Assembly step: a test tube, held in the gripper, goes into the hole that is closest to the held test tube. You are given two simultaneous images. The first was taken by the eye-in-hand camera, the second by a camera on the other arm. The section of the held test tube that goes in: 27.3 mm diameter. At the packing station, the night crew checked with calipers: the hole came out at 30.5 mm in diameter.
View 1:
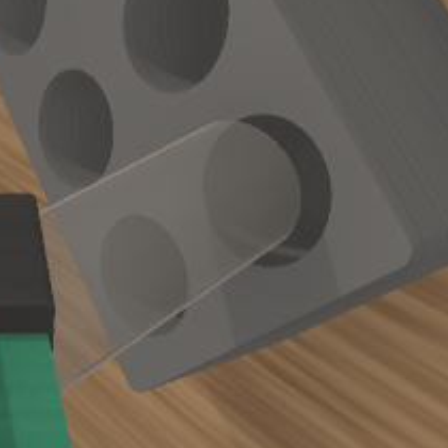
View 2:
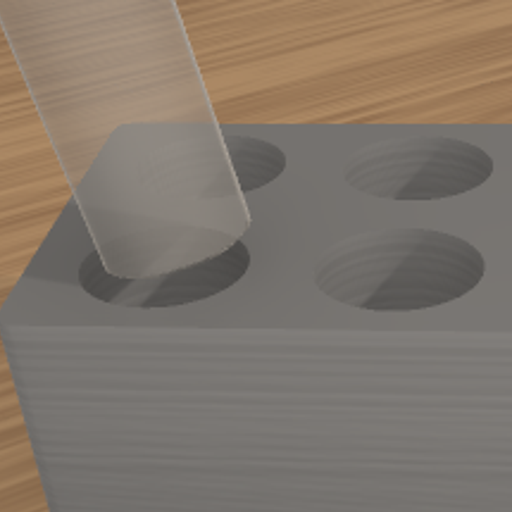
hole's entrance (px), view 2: [164, 265]
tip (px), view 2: [179, 246]
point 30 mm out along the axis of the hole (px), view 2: [135, 98]
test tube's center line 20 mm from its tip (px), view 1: [176, 223]
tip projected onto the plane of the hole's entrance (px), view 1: [250, 183]
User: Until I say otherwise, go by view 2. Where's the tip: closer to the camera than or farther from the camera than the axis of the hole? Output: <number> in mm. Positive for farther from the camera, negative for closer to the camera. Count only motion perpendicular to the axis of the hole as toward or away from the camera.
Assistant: 1
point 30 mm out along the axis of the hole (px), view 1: [150, 216]
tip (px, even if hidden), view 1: [240, 185]
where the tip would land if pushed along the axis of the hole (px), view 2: [181, 261]
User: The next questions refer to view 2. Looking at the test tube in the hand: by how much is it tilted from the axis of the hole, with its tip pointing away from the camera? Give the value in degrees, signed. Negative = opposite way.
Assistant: -7
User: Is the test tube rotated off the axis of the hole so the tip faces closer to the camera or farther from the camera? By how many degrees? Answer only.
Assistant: 7 degrees closer
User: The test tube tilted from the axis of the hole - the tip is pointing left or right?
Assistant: right
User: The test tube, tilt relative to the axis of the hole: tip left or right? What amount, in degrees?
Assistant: 11 degrees right
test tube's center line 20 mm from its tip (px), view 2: [137, 137]
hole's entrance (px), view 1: [261, 192]
